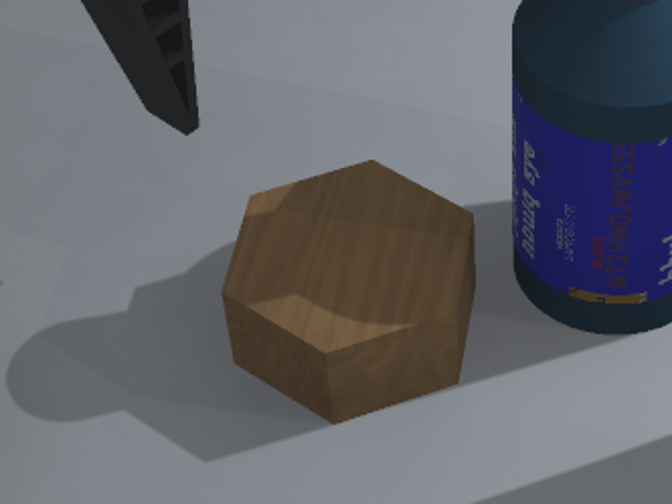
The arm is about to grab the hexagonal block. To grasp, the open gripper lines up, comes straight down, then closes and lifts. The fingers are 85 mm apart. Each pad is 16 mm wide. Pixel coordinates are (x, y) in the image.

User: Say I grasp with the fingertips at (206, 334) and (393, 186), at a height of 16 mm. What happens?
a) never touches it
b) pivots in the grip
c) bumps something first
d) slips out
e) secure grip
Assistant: e
